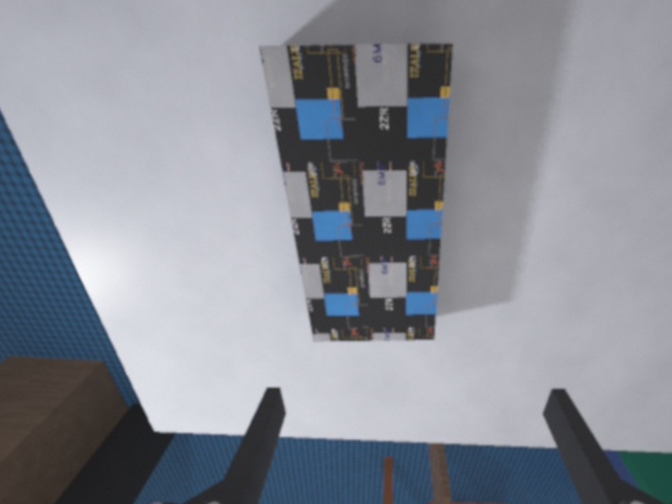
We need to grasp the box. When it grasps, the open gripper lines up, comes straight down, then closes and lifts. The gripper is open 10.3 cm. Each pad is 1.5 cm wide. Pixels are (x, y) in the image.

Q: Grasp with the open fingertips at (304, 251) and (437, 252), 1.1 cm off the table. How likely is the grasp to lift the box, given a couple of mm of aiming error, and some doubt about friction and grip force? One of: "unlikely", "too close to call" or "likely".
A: too close to call
